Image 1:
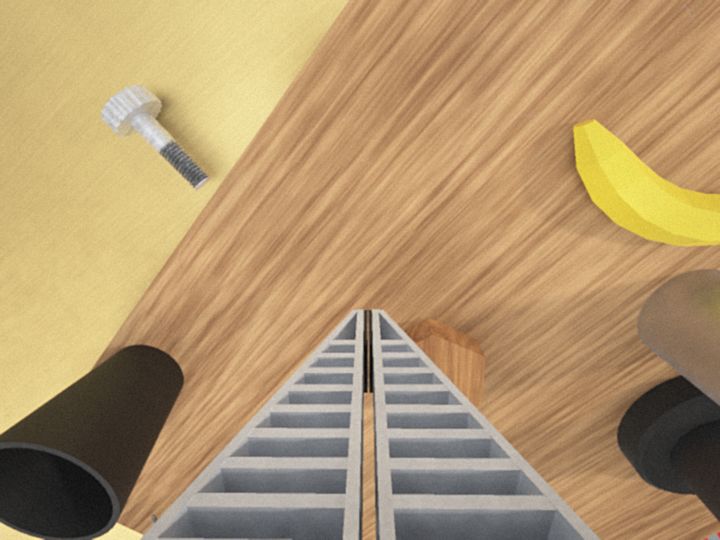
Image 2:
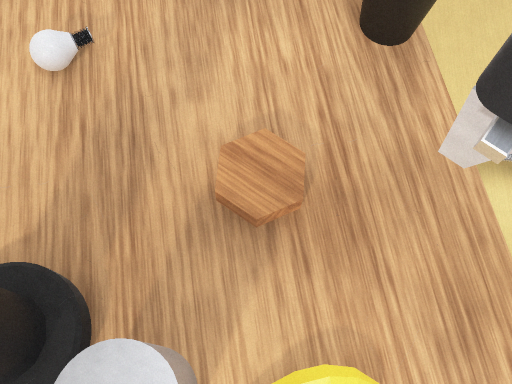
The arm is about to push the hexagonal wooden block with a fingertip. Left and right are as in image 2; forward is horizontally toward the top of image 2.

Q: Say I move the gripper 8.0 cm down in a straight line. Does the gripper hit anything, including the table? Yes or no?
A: No
